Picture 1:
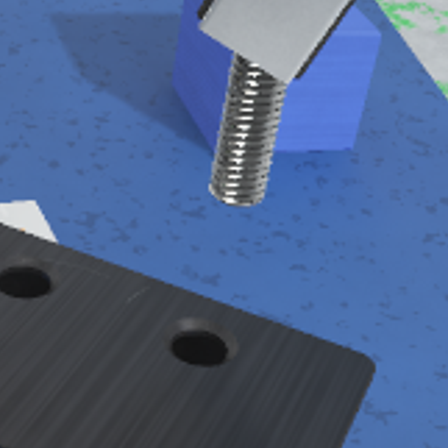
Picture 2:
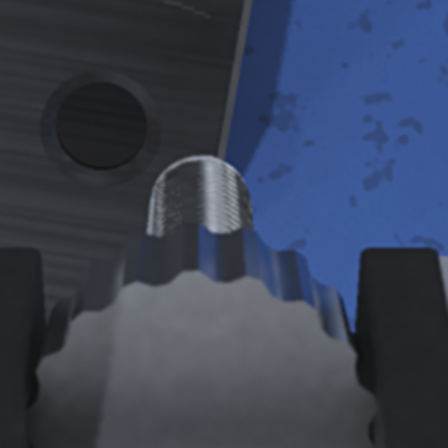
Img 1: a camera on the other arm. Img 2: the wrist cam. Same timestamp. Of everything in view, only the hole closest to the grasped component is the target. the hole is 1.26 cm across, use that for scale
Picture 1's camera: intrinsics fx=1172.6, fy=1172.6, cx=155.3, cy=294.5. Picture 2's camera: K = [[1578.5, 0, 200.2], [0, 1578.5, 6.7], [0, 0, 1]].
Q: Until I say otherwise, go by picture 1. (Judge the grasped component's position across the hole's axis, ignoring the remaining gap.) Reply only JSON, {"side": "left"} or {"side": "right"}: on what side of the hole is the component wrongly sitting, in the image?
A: {"side": "right"}
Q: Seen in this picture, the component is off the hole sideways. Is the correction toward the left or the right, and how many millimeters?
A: Toward the left, 1.6 mm
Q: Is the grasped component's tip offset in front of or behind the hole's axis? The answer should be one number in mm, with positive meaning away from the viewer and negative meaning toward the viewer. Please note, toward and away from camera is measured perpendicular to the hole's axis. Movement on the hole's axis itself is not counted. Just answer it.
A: +13.6
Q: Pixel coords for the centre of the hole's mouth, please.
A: (200, 341)
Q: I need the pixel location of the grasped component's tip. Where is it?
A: (236, 193)
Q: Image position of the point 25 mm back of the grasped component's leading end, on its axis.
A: (257, 86)
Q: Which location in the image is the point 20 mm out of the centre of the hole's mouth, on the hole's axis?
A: (214, 267)
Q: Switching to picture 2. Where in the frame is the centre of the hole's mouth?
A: (100, 129)
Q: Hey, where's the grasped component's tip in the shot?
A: (200, 201)
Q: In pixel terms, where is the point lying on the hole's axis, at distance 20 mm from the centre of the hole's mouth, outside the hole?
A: (90, 173)
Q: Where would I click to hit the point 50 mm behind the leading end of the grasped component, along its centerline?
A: (200, 384)
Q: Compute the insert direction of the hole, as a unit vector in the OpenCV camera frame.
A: [0.00, -0.20, 0.98]
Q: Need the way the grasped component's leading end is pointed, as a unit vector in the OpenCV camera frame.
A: [0.00, -0.20, 0.98]
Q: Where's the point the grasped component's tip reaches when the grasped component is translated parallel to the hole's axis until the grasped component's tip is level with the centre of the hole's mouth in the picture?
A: (200, 131)
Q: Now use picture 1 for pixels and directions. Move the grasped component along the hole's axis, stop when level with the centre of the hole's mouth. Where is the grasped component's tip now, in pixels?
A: (214, 306)
